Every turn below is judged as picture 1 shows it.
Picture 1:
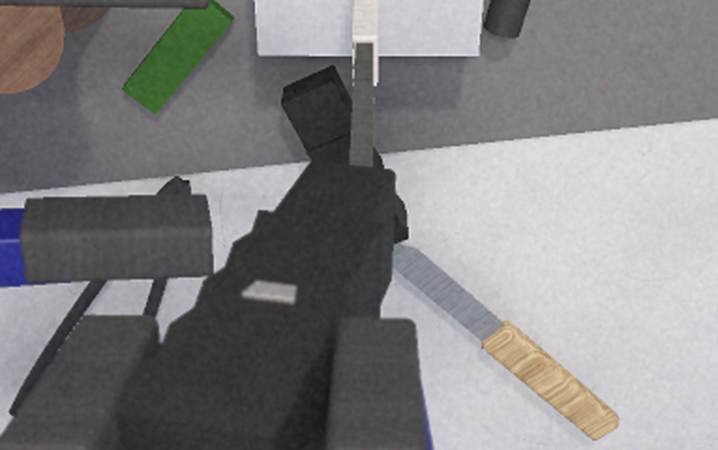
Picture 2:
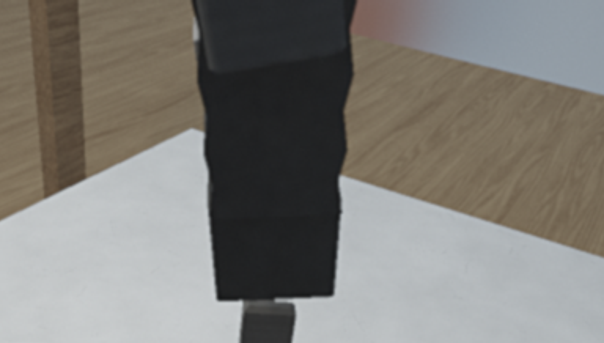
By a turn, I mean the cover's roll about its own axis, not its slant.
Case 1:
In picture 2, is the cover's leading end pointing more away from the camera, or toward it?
away
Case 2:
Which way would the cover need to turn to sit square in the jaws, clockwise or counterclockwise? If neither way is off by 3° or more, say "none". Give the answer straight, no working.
none
